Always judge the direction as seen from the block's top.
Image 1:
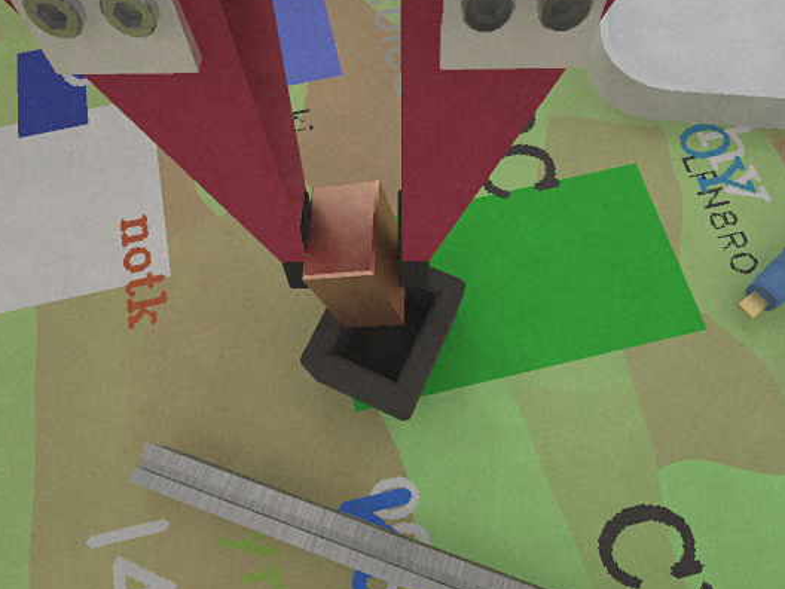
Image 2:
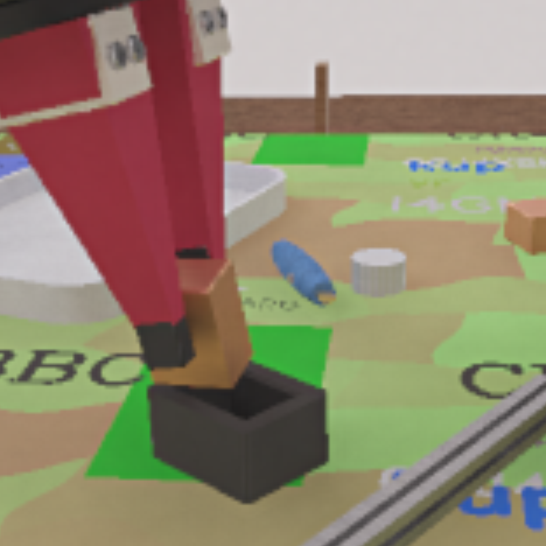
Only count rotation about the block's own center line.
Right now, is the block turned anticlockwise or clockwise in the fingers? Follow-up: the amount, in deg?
clockwise, 2°
